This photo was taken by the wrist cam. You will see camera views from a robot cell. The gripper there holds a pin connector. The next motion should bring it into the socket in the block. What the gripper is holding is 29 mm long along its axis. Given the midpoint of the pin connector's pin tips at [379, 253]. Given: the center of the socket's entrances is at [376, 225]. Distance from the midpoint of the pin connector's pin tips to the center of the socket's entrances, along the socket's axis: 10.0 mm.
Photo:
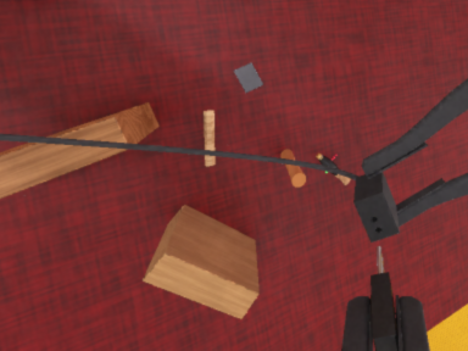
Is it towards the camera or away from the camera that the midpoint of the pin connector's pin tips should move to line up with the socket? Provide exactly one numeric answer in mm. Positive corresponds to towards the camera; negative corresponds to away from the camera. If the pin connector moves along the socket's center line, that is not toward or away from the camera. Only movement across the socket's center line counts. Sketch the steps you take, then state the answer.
Tip at [379, 253], socket at [376, 225]
Gap along the axis ≈ 10.0 mm
Pushed straight in, it lands at [378, 232]
Its miss has a component of 7.3 px away from the camera
Scale that way ≈ 2.18 px/mm
Offset = 7.3 / 2.18 = 3.3 mm
So: 3.3
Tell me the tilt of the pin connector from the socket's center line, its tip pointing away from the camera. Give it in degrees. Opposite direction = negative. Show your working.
Tip at [379, 253]
20 mm back along its center line: [384, 315]
If it were straight, that would be at [381, 310]
The difference has a component of 4.8 px away from the camera
At about 2.74 px/mm, that's 4.8 / 2.74 = 1.8 mm
Its rear end leans asin(1.8 / 20) = 5° that way, so its tip points towards the camera
So: -5
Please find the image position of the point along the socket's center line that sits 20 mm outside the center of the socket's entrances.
[377, 270]
